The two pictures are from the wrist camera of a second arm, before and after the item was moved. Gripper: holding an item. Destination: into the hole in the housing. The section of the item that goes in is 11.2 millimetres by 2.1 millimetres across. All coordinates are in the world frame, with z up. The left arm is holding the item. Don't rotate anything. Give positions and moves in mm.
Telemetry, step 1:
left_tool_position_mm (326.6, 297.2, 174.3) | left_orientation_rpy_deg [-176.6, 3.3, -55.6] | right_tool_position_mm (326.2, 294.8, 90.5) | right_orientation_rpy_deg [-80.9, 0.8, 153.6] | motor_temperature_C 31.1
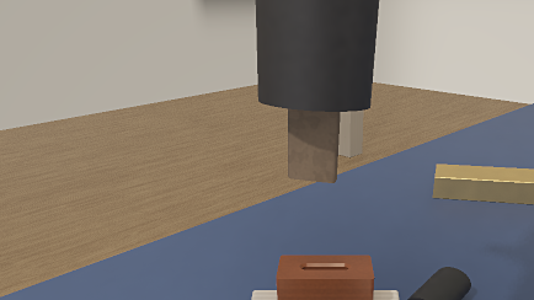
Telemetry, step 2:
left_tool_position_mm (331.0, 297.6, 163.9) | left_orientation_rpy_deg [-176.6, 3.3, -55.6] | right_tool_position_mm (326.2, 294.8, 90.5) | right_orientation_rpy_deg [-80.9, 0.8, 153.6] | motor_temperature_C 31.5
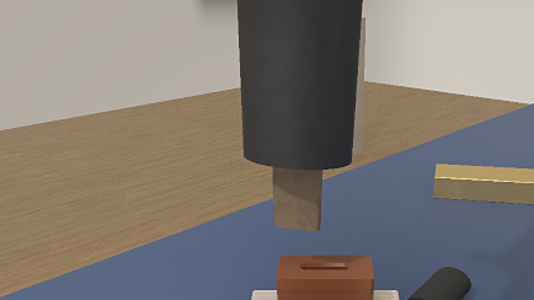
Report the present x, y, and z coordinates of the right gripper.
(326.2, 294.8, 90.5)
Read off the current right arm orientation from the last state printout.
[-80.9, 0.8, 153.6]
